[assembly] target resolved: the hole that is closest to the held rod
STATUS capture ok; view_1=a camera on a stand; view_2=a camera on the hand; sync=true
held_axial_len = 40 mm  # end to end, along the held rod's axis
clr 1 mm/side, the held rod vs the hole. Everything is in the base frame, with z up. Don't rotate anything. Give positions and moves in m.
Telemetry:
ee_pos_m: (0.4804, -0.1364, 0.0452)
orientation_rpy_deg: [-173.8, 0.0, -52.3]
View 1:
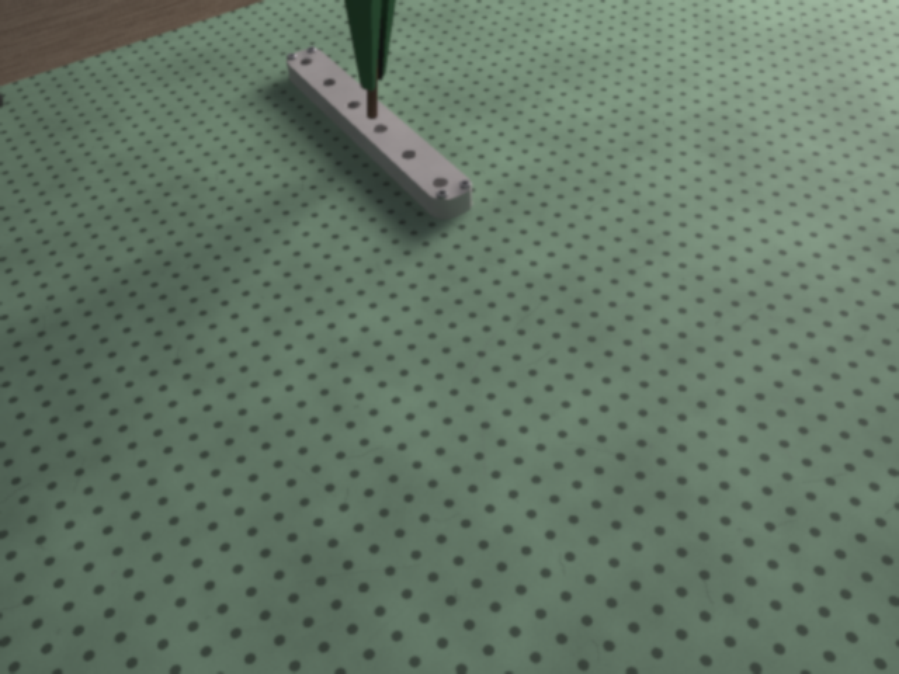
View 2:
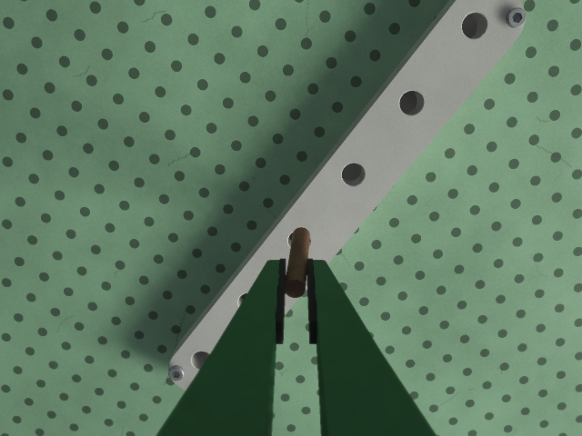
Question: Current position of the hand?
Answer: (0.4804, -0.1364, 0.0452)
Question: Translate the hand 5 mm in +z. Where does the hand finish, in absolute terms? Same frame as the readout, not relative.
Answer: (0.4804, -0.1364, 0.0502)
